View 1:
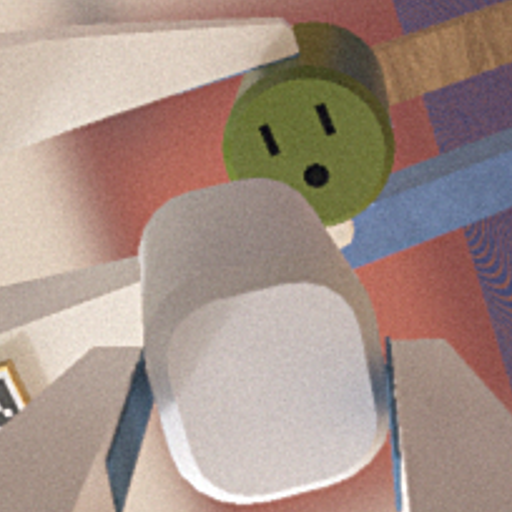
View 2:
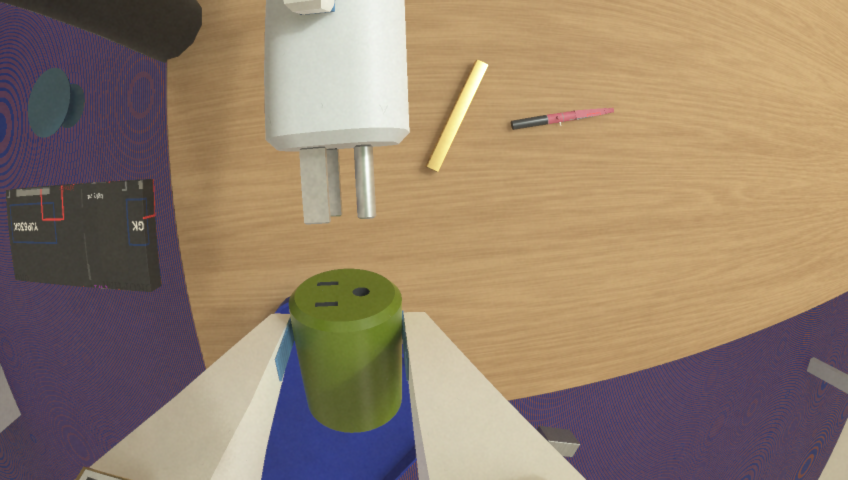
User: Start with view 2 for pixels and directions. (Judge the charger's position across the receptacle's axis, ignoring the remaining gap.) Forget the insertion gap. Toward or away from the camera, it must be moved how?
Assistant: Away from the camera
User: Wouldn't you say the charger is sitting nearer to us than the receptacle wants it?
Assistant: Yes
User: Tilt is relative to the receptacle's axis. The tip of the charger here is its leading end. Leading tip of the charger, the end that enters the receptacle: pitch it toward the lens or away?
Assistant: Away
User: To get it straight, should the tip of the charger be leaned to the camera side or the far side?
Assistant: Lean it 13° to the far side.
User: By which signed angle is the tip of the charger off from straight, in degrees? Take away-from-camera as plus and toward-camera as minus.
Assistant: -13°
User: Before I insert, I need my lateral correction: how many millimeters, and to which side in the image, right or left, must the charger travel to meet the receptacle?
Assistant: 1.6 mm, left
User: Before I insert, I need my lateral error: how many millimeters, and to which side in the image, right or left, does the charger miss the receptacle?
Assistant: 1.6 mm, right
